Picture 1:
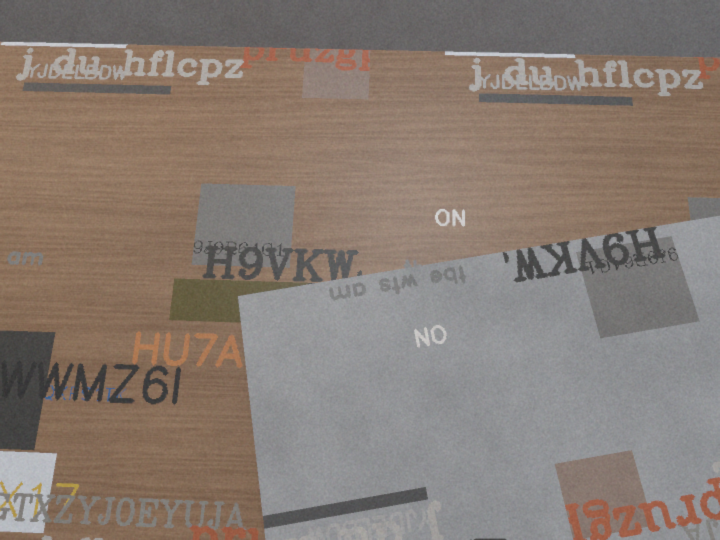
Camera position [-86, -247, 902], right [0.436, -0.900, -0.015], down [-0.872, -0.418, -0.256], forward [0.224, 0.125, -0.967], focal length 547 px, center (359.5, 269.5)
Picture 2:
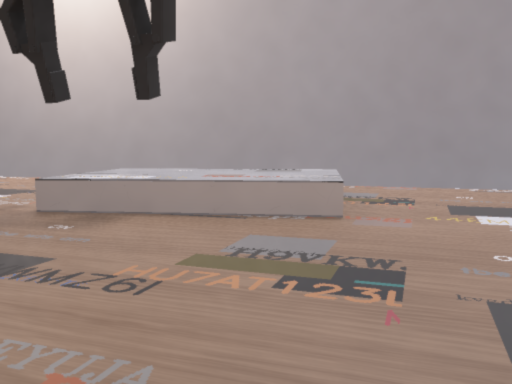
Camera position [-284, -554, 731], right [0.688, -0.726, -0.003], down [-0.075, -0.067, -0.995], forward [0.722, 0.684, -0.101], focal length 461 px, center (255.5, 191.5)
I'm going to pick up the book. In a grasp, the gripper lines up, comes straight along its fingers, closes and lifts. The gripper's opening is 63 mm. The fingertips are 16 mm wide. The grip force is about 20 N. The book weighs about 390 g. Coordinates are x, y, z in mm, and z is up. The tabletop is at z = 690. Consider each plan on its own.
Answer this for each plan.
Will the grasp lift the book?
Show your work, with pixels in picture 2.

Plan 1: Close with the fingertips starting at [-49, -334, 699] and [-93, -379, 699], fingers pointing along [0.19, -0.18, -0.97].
Open fingertips: [259, 190] and [265, 201]
Their height above the table: 9 mm
Way in: a finger hits the book at [243, 173].
Answer: No

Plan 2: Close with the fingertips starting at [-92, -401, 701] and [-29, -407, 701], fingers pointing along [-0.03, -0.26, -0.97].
Open fingertips: [295, 200] and [366, 192]
Their height above the table: 11 mm
Way in: clear.
The fingers overlap it by 12 mm from their tips.
They meet a corner or a slope.
That's too steep for friction to hold.
Answer: No
